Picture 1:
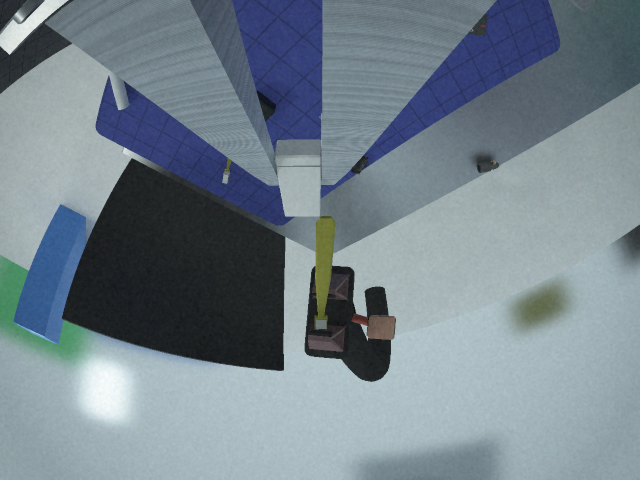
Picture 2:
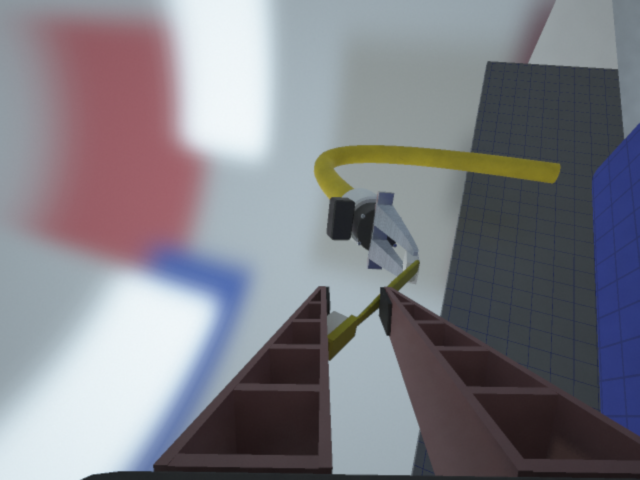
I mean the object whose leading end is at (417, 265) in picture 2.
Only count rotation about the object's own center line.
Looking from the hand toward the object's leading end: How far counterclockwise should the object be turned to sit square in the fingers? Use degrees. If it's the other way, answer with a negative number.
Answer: 7.7
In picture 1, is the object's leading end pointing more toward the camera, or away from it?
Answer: Toward
